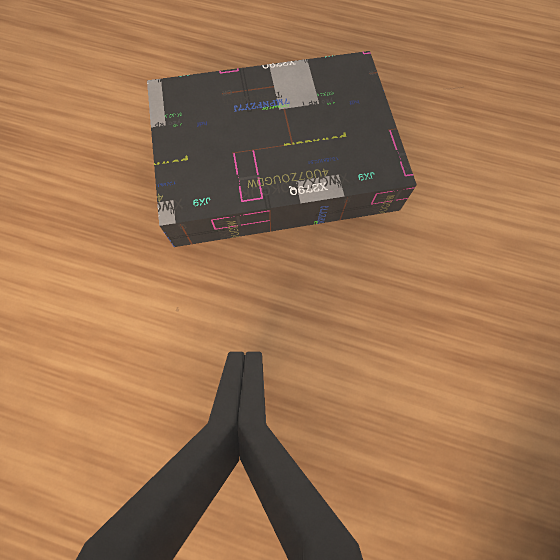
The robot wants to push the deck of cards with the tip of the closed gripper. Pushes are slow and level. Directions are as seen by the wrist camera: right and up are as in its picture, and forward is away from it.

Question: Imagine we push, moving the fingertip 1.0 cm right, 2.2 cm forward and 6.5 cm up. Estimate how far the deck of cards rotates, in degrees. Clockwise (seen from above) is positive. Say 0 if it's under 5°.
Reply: 0

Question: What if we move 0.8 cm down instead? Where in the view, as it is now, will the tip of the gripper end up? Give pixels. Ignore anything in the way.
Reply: [246, 397]

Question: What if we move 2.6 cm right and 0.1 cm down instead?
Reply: [328, 374]

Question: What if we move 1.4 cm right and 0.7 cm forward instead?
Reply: [290, 366]
